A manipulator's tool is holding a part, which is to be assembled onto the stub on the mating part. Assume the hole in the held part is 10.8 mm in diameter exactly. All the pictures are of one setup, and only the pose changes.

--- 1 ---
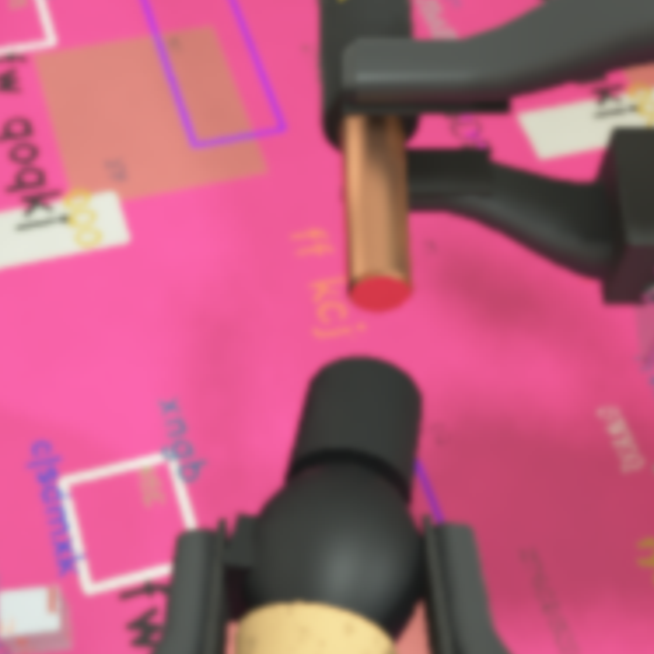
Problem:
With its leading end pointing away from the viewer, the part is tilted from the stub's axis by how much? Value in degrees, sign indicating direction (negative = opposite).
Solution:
19

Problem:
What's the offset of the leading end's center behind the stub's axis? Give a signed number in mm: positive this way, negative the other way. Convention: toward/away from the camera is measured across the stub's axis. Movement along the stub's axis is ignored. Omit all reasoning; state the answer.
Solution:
-0.5

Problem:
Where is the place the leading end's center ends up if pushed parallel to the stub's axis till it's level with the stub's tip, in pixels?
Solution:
(359, 294)

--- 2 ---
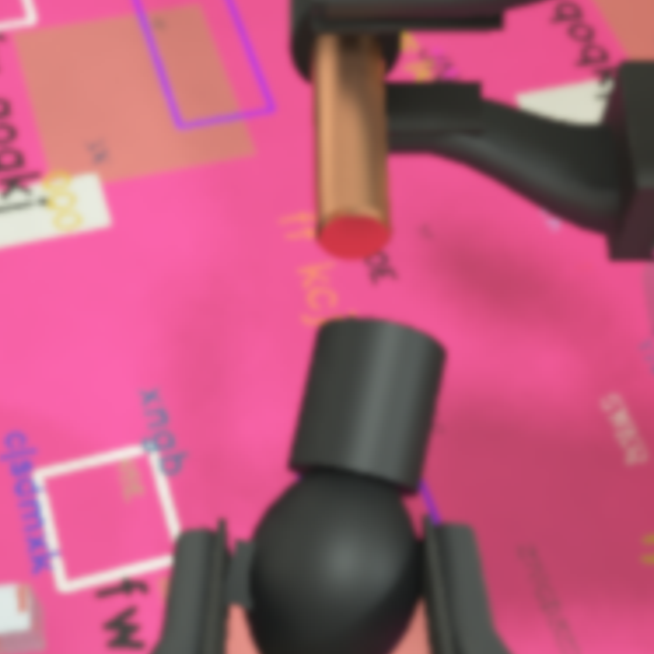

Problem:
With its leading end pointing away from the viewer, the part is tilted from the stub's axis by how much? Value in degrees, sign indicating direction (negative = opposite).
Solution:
-15

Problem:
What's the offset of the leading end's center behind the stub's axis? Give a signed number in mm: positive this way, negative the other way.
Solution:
2.4

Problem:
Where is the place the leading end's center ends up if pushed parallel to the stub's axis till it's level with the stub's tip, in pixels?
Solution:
(377, 248)

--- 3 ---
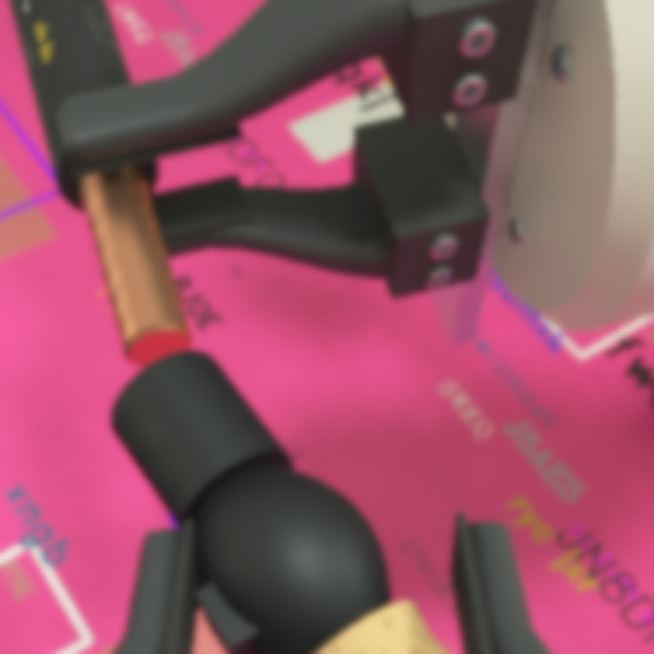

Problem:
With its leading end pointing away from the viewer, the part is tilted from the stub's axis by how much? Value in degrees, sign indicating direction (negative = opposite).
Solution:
1

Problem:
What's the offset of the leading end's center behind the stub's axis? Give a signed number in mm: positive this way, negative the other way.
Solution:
-4.8

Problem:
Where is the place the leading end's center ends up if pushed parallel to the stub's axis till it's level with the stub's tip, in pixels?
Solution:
(146, 332)

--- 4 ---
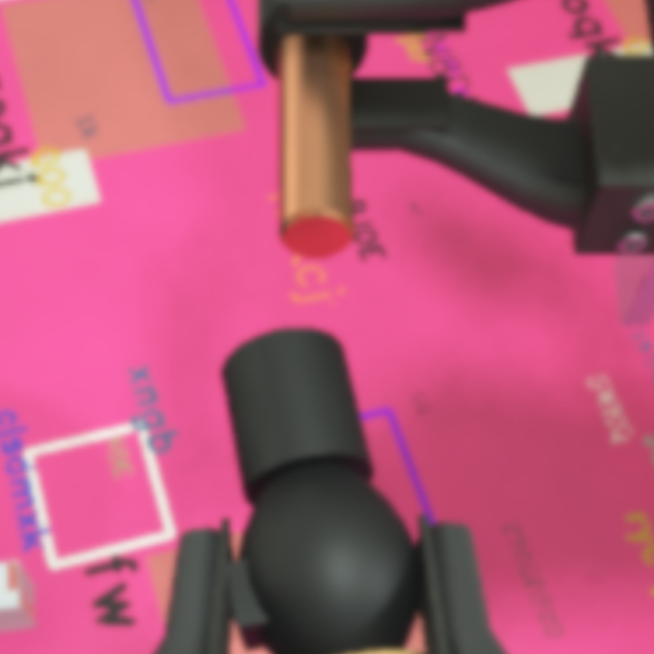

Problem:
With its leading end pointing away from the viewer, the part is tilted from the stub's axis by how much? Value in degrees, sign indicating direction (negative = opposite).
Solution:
1

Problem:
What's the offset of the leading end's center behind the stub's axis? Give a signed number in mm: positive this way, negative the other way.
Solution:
6.1

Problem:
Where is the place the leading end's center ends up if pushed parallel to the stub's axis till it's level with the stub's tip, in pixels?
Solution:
(282, 266)

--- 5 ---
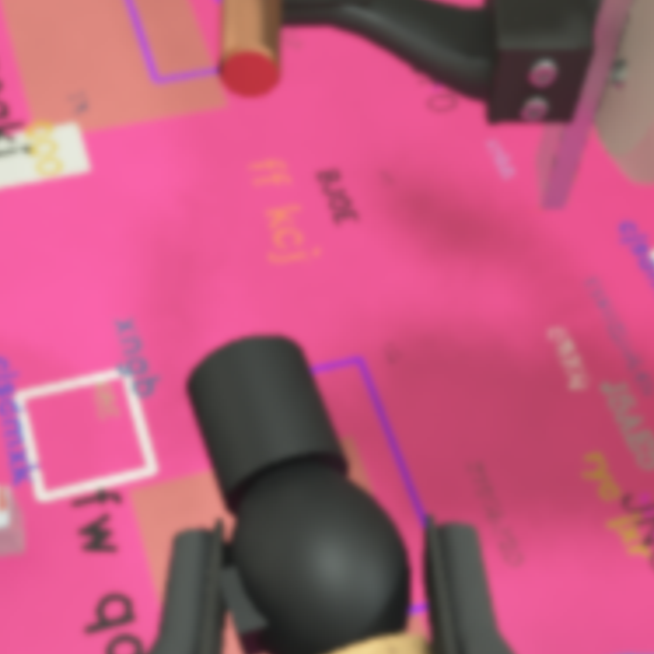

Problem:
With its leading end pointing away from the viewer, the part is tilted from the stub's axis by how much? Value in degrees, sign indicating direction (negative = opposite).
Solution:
3

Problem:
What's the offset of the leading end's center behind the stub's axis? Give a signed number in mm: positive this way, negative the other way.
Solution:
-0.1

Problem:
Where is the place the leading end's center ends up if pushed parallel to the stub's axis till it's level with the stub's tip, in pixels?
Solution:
(249, 74)

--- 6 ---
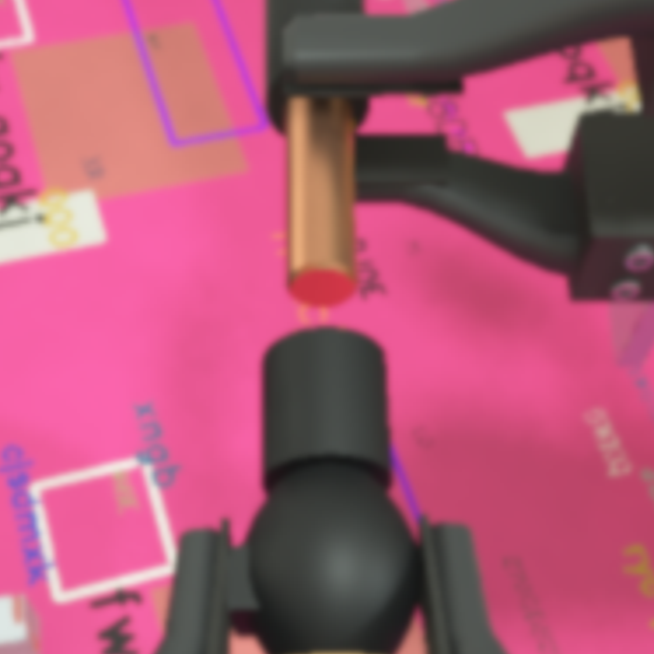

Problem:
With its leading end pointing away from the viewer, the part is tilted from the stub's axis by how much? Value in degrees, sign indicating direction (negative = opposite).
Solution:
0

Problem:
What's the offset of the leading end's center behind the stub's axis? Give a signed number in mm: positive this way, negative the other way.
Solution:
0.0

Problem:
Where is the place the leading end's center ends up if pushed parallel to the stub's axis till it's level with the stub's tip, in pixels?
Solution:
(322, 289)

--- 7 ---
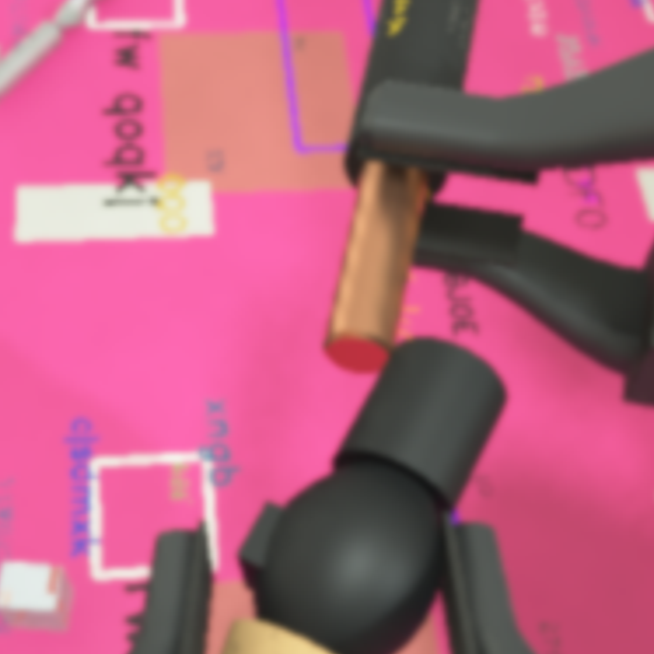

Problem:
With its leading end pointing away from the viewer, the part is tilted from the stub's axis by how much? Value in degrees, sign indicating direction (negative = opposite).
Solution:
0

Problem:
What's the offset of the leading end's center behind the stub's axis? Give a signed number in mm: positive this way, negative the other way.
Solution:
-3.4

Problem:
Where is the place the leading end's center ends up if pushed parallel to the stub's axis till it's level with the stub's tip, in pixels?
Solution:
(451, 357)
